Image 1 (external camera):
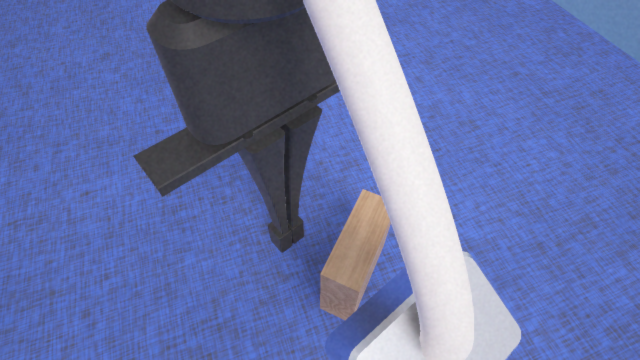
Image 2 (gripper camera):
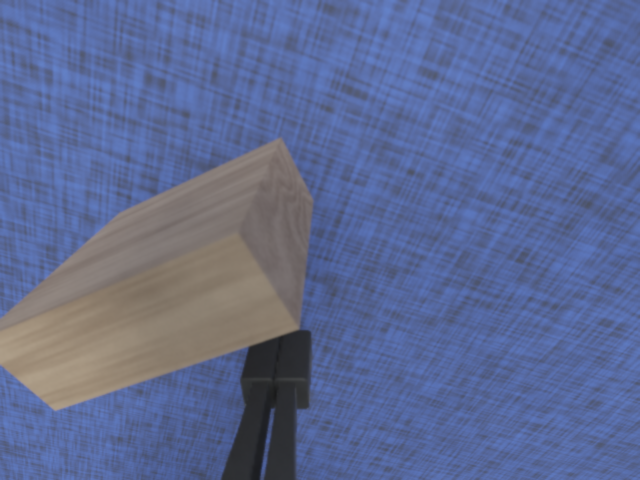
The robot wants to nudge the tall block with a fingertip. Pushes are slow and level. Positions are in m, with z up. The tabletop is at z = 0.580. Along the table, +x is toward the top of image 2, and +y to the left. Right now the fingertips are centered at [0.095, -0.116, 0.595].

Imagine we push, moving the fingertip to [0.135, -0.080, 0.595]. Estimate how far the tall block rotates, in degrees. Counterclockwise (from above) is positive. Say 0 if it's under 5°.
-31

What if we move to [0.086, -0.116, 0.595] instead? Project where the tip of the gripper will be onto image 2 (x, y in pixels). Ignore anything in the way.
[284, 363]

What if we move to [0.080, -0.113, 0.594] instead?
[277, 373]
